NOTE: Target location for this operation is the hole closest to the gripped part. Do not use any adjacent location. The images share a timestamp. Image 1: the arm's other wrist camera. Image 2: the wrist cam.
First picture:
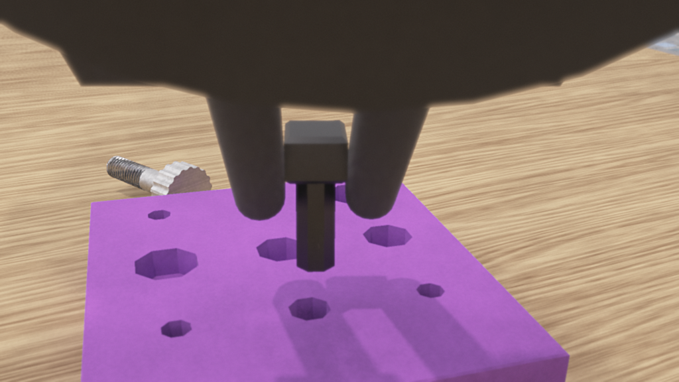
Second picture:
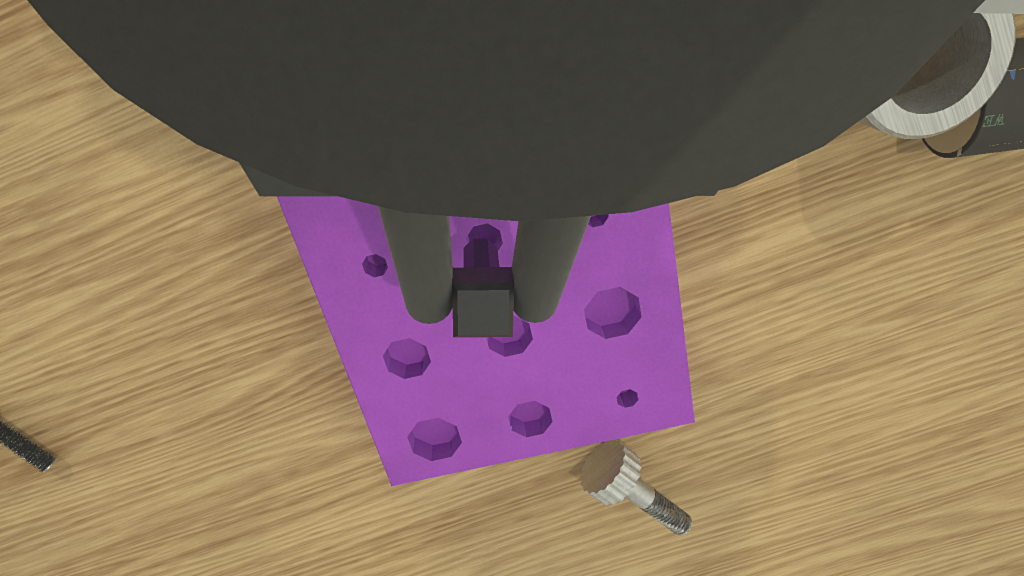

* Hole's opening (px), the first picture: (309, 308)
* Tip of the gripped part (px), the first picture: (315, 262)
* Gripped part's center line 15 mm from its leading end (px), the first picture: (315, 195)
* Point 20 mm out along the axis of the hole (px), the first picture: (309, 224)
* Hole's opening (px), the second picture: (484, 240)
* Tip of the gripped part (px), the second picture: (480, 254)
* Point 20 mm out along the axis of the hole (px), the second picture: (486, 274)
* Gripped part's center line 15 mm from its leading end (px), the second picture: (481, 281)
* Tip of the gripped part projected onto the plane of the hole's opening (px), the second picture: (479, 234)
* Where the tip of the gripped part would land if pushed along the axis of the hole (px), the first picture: (315, 312)
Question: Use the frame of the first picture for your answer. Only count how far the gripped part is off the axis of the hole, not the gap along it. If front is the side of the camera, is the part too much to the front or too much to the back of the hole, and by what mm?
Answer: Too much to the front, 1.6 mm.
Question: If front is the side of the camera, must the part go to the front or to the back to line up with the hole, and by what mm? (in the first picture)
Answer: To the back, 1.6 mm.
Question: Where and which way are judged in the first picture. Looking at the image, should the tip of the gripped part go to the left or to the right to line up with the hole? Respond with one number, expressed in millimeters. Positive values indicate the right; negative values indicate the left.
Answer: -1.3
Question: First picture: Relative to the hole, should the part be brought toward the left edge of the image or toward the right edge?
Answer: It should be brought toward the left edge.
